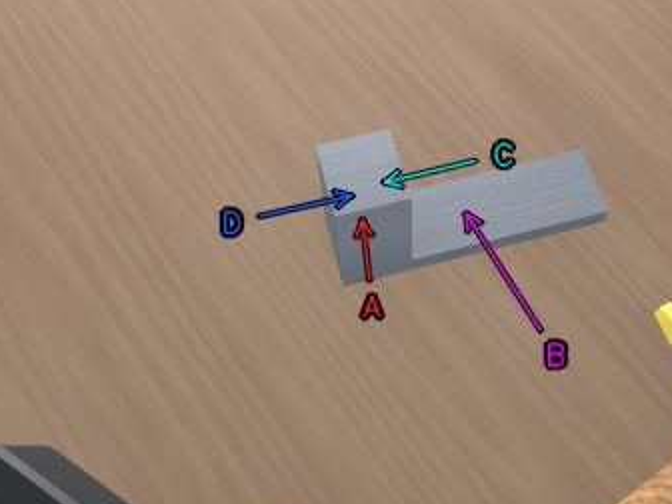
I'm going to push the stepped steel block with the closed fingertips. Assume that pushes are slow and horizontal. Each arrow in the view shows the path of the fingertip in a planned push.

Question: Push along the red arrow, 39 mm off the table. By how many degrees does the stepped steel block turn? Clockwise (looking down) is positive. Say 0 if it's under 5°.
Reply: 16
